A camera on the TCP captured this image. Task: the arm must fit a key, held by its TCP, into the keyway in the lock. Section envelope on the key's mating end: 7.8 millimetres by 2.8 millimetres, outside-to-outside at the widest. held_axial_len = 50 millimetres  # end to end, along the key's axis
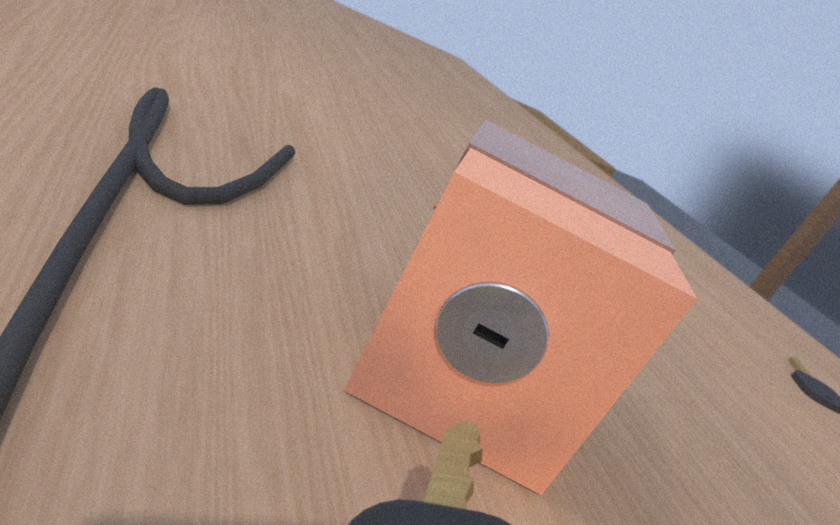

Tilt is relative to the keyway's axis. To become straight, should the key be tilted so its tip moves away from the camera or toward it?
It should be tilted so its tip moves toward the camera.
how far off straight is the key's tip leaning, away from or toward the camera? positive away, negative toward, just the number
+2°
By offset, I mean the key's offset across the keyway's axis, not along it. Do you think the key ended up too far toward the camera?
No
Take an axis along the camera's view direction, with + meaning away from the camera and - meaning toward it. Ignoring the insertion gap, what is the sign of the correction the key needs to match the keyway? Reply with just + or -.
-
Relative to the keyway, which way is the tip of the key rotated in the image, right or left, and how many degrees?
Right, 2 degrees
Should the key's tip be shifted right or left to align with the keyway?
Right
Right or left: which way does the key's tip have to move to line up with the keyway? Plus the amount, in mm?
Right, 0.8 mm
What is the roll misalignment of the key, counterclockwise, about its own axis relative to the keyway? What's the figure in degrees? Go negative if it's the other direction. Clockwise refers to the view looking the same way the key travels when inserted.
25
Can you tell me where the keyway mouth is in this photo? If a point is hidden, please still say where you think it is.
(490, 336)
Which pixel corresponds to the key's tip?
(469, 428)
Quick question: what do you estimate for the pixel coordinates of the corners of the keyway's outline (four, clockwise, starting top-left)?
(478, 322), (509, 339), (502, 349), (472, 333)
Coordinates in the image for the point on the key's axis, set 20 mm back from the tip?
(450, 505)
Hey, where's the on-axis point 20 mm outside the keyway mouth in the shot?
(482, 383)
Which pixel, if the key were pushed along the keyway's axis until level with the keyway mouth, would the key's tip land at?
(485, 343)
